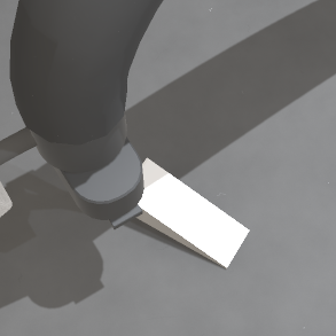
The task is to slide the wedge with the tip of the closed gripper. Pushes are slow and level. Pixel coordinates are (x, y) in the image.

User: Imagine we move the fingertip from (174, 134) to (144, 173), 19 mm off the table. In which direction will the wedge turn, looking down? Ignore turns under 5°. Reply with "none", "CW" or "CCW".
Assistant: CCW
